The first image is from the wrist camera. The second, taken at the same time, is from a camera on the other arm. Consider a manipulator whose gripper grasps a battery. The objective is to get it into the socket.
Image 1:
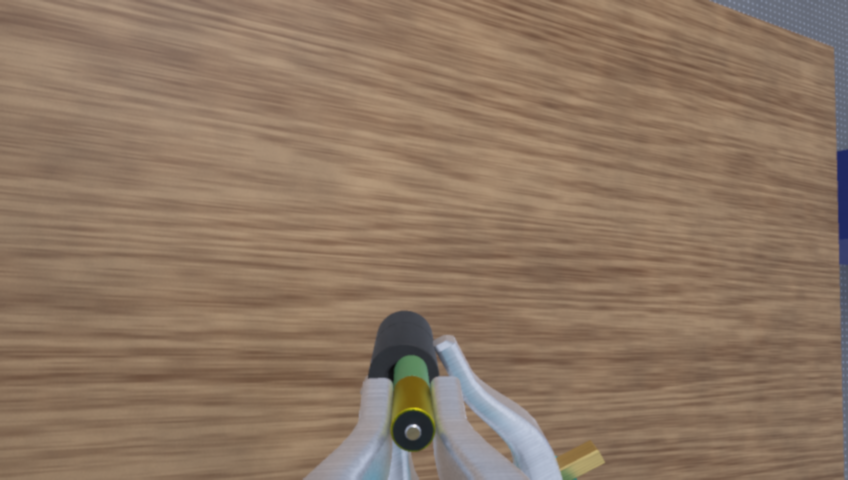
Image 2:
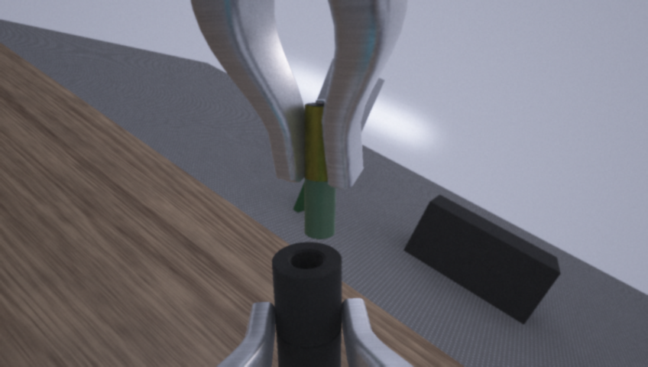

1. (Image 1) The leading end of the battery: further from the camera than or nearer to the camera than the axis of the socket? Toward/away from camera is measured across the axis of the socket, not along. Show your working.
Image 1: leading end at (410, 371), socket at (403, 378)
Image 2: leading end at (319, 233), socket at (307, 258)
Let g be the gap along the axis, d the offset away from image 1's camera, and s the offset to the right in image 1
s ≈ 2.3 mm
In image 1 it looks -2.4 mm out along the axis: 0.36 g + 0.93 d - 0.02 s = -2.4
In image 2 it looks 8.4 mm out along the axis: 0.86 g - 0.45 d - 0.24 s = 8.4
Solving: g = 7.6 mm, d = -5.5 mm
So: nearer
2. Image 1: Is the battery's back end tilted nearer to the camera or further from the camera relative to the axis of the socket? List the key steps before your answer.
If it were straight, the battery would be seen about 20° from end-on
It's seen about 18° from end-on
Its back end leans 20 - 18 = 2° nearer to the camera, so its leading end points further from the camera
So: nearer
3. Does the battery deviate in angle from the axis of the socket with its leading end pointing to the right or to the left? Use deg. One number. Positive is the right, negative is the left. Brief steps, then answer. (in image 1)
Leading end at (410, 371)
30 mm back along its center line: (412, 407)
If it were straight, that would be at (411, 412)
The difference has a component of 0.6 px to the right
At about 3.86 px/mm, that's 0.6 / 3.86 = 0.2 mm
Its back end leans asin(0.2 / 30) = 0° that way
So: 0
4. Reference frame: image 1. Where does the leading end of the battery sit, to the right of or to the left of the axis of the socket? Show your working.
Leading end at (410, 371), socket at (403, 378)
Gap along the axis ≈ 7.6 mm
Pushed straight in, it lands at (410, 363)
Its miss has a component of 6.9 px to the right
Scale that way ≈ 2.99 px/mm
Offset = 6.9 / 2.99 = 2.3 mm
So: right
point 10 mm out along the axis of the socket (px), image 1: (403, 390)
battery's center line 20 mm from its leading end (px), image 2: (320, 177)
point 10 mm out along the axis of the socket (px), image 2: (306, 232)
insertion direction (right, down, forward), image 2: [0.01, 0.94, 0.34]
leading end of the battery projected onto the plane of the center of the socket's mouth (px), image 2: (319, 252)
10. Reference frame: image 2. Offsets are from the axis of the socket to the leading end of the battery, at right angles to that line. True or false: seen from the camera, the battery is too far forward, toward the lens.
False
